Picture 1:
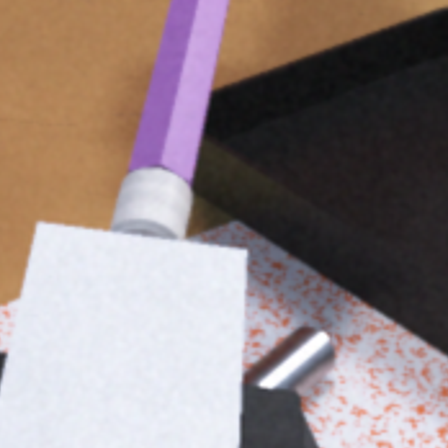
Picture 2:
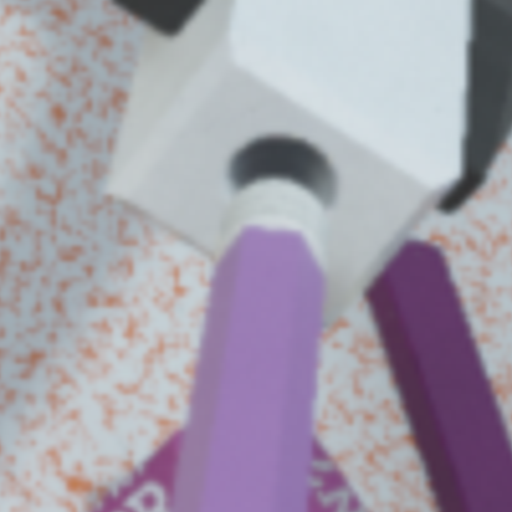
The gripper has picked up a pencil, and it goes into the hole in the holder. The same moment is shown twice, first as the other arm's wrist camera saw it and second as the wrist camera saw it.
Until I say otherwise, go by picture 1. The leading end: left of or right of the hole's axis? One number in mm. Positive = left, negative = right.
0
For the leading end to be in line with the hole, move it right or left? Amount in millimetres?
0 mm
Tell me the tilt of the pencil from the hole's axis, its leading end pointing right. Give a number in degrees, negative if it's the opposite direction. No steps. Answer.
-4
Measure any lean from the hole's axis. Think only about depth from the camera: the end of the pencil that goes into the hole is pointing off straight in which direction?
Away from the camera
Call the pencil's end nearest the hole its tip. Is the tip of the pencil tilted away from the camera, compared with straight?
Yes
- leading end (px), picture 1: (143, 249)
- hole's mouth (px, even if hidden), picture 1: (138, 288)
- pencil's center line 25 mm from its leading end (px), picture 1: (172, 125)
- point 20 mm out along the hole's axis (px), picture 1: (150, 196)
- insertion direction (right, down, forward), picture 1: [-0.07, 0.58, -0.81]
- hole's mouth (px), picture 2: (281, 185)
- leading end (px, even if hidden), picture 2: (275, 228)
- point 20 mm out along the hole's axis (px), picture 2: (263, 295)
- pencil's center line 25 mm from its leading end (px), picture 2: (262, 329)
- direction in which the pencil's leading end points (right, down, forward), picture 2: [0.02, -0.40, 0.92]
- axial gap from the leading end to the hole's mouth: 8 mm
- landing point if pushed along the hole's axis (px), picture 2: (281, 185)
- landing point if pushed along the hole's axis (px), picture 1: (138, 287)
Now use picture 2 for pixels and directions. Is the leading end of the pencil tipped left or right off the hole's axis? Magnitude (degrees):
1° left
